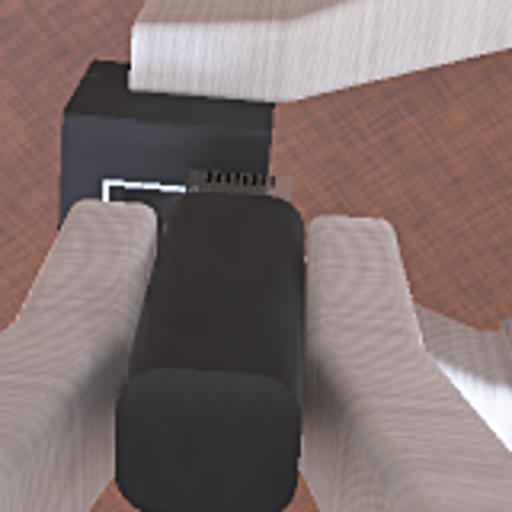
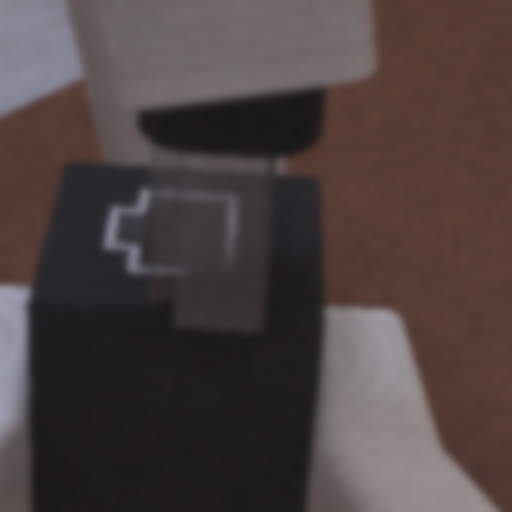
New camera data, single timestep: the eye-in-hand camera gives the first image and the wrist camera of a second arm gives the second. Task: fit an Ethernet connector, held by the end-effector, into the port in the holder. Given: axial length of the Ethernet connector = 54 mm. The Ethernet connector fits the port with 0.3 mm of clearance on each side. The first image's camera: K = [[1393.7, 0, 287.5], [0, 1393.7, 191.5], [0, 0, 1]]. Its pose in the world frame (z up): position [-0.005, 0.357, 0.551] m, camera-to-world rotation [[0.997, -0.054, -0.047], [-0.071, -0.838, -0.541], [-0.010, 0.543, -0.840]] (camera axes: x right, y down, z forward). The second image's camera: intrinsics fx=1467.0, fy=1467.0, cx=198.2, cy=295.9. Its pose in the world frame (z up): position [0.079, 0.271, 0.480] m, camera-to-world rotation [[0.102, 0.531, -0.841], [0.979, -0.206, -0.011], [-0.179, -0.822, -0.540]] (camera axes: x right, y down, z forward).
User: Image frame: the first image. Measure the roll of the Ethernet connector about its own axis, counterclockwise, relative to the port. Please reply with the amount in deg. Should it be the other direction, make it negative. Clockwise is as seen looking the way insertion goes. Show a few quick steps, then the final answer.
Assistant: Across its tip, its midline runs from [189, 196] to [291, 203]
Matched to the port, that would run from [189, 195] to [291, 204]
So it's rolled about 1° counterclockwise
Answer: 1
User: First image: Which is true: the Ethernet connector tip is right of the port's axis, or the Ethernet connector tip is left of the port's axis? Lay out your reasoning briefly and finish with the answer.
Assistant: Tip at [240, 199], port at [161, 218]
Gap along the axis ≈ 0.1 mm
Pushed straight in, it lands at [240, 199]
Its miss has a component of 74.0 px right
Scale that way ≈ 8.8 px/mm
Offset = 74.0 / 8.8 = 8.4 mm
Answer: Right
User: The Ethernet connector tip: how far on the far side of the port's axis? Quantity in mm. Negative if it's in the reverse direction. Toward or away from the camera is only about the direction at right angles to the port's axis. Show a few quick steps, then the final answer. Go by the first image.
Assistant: The first image: tip at [240, 199], port at [161, 218]
The second image: tip at [219, 290], port at [185, 232]
Let g be the gap along the axis, d the offset away from the first image's camera, and s the offset to the right in the first image
s ≈ 8.4 mm
In the first image it looks -4.4 mm out along the axis: 0.38 g + 0.92 d - 0.06 s = -4.4
In the second image it looks -4.4 mm out along the axis: 0.87 g + 0.08 d - 0.49 s = -4.4
Solving: g = 0.1 mm, d = -4.3 mm
Answer: -4.3
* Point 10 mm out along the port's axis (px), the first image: [151, 252]
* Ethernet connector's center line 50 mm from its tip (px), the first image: [211, 419]
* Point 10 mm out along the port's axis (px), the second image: [189, 123]
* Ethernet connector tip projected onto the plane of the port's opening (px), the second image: [219, 291]
